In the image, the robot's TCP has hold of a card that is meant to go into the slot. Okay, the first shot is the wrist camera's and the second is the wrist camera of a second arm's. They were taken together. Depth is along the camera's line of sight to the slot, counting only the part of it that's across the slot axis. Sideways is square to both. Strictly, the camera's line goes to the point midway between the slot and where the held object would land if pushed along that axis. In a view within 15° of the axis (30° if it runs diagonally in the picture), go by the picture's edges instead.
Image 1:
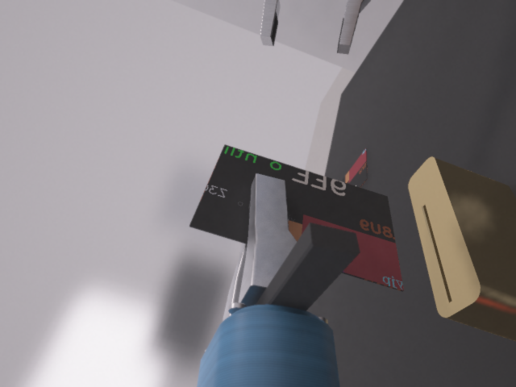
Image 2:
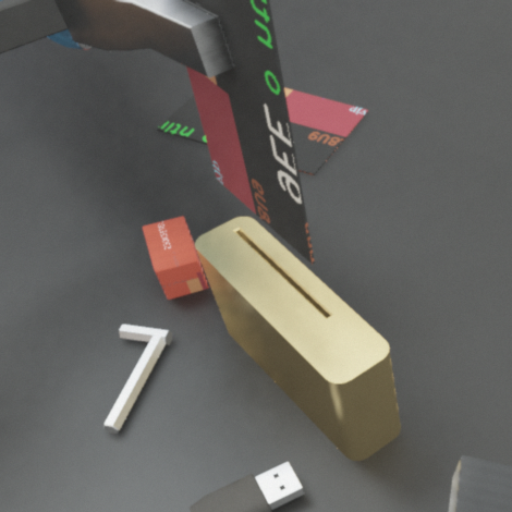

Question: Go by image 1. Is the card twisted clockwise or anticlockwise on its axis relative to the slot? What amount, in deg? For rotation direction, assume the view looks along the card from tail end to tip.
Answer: Anticlockwise, 1 degree
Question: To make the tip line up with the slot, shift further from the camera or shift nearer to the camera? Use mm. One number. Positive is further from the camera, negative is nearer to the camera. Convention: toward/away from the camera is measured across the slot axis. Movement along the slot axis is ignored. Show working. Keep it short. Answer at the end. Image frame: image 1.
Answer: Image 1: tip at (394, 237), slot at (434, 246)
Image 2: tip at (263, 220), slot at (281, 270)
Let g be the gap along the axis, d the offset away from image 1's camera, and s the offset downward in image 1
s ≈ 2.1 mm
In image 1 it looks 15.9 mm out along the axis: 0.83 g + 0.56 d = 15.9
In image 2 it looks -0.9 mm across the axis (right is positive): 0.91 d + 0.41 s = -0.9
Solving: g = 20.5 mm, d = -1.9 mm
Answer: 1.9
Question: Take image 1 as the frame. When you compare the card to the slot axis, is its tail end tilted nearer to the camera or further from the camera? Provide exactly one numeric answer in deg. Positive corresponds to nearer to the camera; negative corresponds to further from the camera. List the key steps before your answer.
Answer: If it were straight, the card would be seen about 62° from end-on
It's seen about 64° from end-on
Its tail end leans 64 - 62 = 2° further from the camera, so its tip points nearer to the camera
Answer: -2
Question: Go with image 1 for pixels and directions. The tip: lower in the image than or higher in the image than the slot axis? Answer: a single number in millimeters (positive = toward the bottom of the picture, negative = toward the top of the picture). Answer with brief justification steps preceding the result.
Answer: Tip at (394, 237), slot at (434, 246)
Gap along the axis ≈ 20.5 mm
Pushed straight in, it lands at (435, 252)
Its miss has a component of 4.7 px toward the bottom of the picture
Scale that way ≈ 2.2 px/mm
Offset = 4.7 / 2.2 = 2.1 mm
Answer: 2.1
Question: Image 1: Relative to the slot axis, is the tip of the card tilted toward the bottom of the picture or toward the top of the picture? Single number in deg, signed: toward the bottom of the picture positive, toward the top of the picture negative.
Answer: -2
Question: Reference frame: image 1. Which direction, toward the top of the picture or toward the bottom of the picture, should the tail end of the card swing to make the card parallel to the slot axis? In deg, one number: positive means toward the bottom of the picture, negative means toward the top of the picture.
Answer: -2
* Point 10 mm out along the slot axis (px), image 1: (414, 239)
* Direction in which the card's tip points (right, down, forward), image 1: [0.95, 0.30, 0.05]
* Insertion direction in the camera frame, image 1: [0.94, 0.33, 0.08]
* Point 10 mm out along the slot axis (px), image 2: (275, 249)
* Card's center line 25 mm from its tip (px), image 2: (248, 153)
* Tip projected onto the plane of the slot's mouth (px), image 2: (276, 266)
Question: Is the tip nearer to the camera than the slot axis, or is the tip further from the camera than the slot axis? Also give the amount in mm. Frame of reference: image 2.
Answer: Further, 2.7 mm
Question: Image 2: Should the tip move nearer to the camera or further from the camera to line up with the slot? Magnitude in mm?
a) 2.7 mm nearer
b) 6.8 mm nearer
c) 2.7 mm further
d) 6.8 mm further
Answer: a
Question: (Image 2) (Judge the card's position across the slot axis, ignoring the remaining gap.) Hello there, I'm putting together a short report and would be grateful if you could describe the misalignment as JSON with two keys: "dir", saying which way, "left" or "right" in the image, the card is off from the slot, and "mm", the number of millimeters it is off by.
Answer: {"dir": "left", "mm": 0.9}
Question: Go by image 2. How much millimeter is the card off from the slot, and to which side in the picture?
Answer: 0.9 mm to the left
